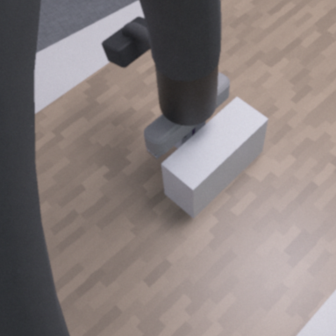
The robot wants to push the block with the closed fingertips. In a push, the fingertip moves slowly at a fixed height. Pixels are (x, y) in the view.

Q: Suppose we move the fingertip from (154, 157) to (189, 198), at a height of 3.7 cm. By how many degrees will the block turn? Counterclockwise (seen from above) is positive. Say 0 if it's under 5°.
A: 34
